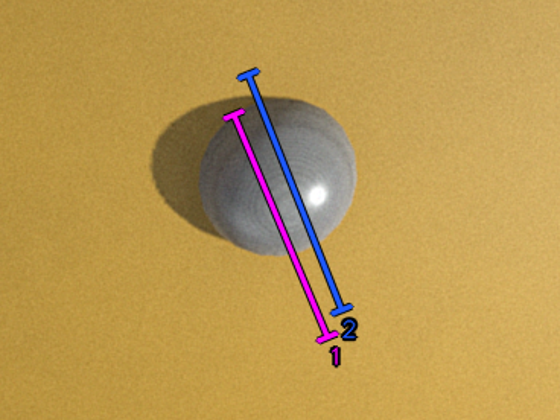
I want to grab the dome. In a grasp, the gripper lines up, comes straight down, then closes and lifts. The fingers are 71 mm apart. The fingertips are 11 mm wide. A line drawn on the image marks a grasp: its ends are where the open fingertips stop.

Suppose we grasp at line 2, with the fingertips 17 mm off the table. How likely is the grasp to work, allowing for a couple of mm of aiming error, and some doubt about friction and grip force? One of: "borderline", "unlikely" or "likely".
unlikely
